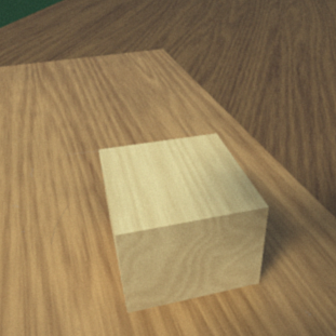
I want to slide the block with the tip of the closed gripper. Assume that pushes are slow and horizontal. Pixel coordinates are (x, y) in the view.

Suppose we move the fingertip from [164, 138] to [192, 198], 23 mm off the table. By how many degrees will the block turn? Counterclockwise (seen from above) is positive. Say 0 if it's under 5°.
-27
